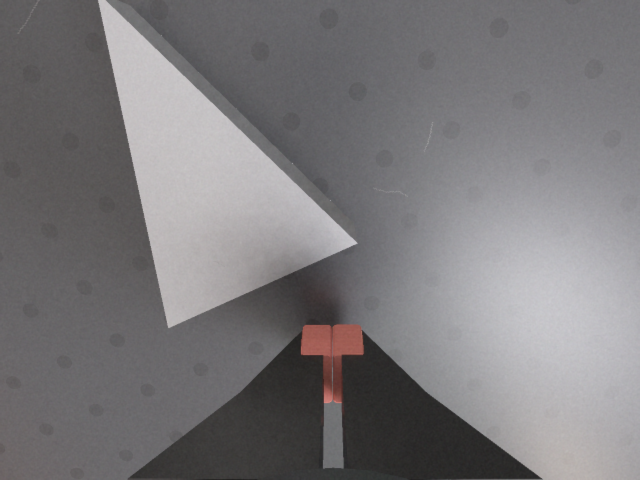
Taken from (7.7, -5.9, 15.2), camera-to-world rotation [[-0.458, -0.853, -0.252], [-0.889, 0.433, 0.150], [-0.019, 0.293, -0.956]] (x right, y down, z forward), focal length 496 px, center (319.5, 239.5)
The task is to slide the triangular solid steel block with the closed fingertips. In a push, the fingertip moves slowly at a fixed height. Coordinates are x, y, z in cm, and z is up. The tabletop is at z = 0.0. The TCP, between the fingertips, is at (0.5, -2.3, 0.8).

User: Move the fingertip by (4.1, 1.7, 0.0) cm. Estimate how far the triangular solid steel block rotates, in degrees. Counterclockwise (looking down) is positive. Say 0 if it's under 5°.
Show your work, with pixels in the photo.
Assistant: The push goes from (332, 347) to (224, 263).
In the photo, it goes mostly left.
The center of mass is at (219, 191).
The push's line passes below the center of mass.
Pushing left, below the center of mass, turns it clockwise.
Answer: -24
